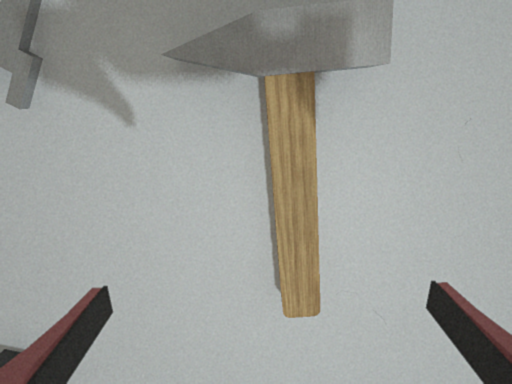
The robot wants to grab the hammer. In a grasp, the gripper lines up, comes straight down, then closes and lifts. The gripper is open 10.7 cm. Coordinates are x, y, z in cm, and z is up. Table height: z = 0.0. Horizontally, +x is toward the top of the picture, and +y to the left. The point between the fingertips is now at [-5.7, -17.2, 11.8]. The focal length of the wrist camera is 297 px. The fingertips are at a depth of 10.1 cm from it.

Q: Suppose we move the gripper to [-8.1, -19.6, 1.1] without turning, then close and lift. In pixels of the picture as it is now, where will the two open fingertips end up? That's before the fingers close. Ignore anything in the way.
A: [221, 226] and [374, 223]

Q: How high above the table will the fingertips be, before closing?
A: 1.1 cm

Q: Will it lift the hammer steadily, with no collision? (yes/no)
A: no
